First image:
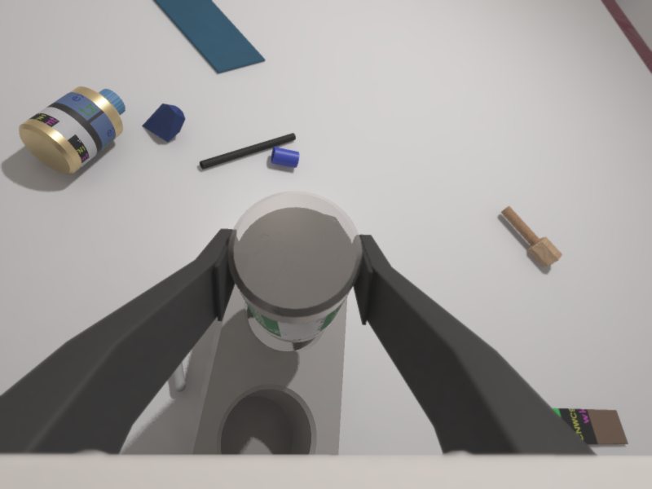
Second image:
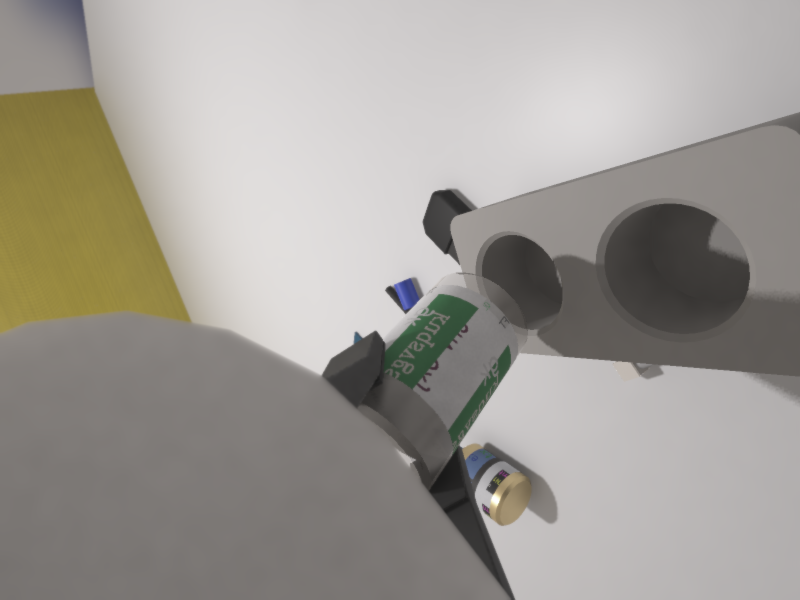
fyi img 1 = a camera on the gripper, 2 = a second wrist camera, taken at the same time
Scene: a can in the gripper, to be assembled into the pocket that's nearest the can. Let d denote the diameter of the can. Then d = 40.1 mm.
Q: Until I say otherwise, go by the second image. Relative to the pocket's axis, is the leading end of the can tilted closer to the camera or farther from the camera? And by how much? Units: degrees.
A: Farther, 5 degrees

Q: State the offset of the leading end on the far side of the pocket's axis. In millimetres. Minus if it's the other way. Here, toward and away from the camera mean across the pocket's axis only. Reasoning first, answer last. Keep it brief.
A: The second image: leading end at (479, 314), pocket at (515, 284)
The first image: leading end at (295, 298), pocket at (287, 310)
Let g be the gap along the axis, d the offset away from the second image's camera, and s the offset downward in the second image
s ≈ 4.1 mm
In the second image it looks 16.8 mm out along the axis: 0.7 g + 0.71 d - 0.01 s = 16.8
In the first image it looks -1.1 mm across the axis (right is positive): -0.76 d - 0.65 s = -1.1
Solving: g = 26.1 mm, d = -2.1 mm
Answer: -2.1

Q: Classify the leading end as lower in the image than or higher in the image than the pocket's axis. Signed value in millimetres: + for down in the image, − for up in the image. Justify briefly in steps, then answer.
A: Leading end at (479, 314), pocket at (515, 284)
Gap along the axis ≈ 26.0 mm
Pushed straight in, it lands at (523, 292)
Its miss has a component of 10.0 px down in the image
Scale that way ≈ 2.45 px/mm
Offset = 10.0 / 2.45 = 4.1 mm
Answer: 4.1
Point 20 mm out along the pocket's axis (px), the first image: (298, 298)
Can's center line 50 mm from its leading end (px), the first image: (295, 266)
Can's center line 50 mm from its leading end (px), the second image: (404, 407)
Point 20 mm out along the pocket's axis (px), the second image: (482, 301)
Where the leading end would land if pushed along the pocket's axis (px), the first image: (280, 315)
